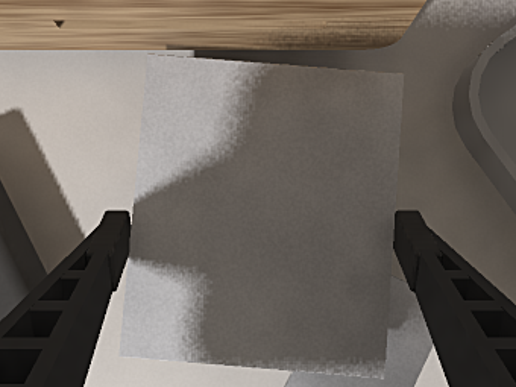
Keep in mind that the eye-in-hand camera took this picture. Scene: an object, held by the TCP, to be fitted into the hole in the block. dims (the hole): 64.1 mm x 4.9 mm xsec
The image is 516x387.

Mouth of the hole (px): (191, 24)
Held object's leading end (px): (275, 66)
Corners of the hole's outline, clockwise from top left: (53, 20), (328, 20), (325, 28), (59, 28)
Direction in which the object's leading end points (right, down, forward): [0.08, -0.99, 0.07]
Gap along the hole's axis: 7.2 mm
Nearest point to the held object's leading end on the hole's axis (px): (191, 54)
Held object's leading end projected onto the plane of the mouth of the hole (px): (275, 38)

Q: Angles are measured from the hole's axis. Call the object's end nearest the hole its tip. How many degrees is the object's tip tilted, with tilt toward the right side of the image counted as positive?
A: 5°

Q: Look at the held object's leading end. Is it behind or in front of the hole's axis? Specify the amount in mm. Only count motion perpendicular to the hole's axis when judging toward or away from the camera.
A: Behind, 8.4 mm

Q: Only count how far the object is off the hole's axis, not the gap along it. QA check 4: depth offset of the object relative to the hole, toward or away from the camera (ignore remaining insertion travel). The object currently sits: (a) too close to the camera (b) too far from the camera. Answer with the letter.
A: b

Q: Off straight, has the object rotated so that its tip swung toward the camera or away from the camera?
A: Toward the camera
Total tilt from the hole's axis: 5°
